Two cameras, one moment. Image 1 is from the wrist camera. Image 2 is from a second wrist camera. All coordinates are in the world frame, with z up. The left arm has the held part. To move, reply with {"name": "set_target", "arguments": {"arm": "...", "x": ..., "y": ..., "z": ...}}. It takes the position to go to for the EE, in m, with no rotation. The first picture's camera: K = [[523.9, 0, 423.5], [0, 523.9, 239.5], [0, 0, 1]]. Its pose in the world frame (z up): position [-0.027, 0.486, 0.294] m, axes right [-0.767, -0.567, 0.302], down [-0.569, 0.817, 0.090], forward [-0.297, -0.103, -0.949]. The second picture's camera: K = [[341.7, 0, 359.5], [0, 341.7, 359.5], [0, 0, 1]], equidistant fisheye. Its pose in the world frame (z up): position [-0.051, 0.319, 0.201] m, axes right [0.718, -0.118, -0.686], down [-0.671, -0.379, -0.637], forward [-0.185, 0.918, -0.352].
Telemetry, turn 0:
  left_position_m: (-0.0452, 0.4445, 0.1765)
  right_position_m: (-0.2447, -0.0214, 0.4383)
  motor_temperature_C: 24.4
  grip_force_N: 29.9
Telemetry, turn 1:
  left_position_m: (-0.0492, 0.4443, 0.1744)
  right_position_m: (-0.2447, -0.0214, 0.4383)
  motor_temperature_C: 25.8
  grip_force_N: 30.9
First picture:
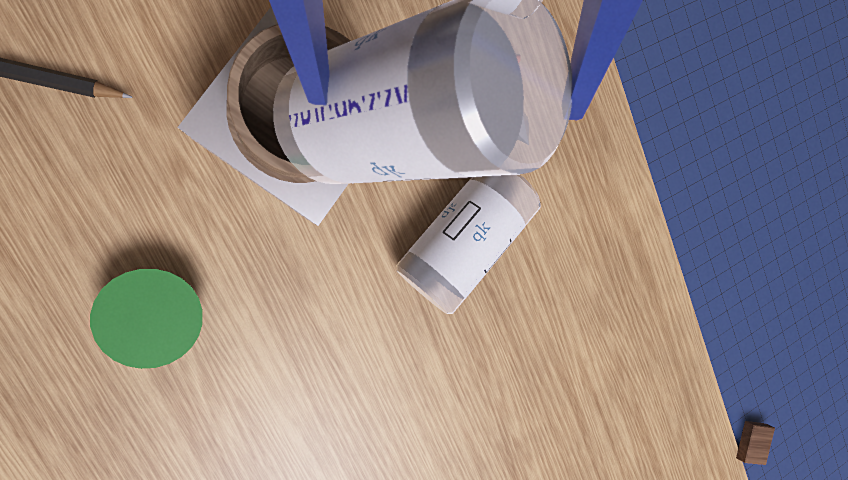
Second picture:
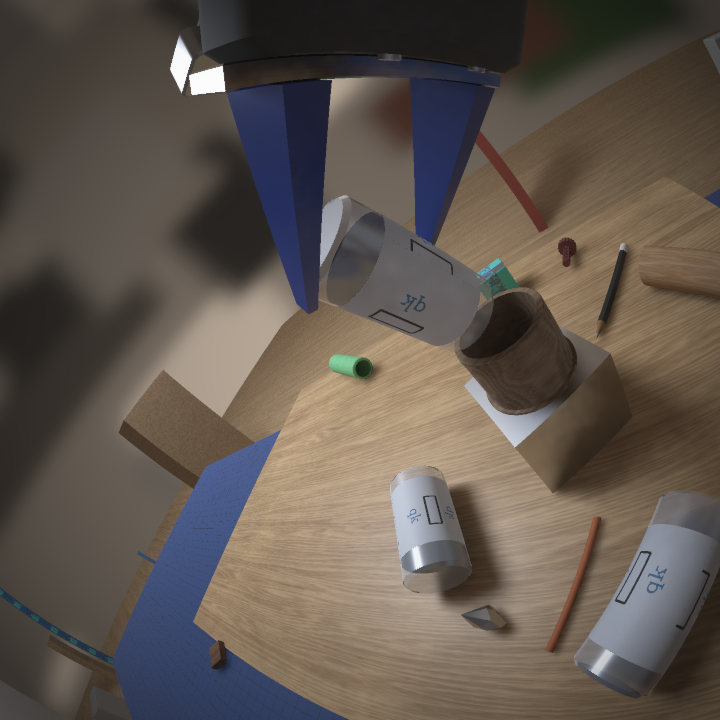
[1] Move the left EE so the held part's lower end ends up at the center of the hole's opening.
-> {"name": "set_target", "arguments": {"arm": "left", "x": -0.0403, "y": 0.4400, "z": 0.1609}}

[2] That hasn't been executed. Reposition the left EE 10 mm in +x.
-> {"name": "set_target", "arguments": {"arm": "left", "x": -0.0392, "y": 0.4443, "z": 0.1744}}
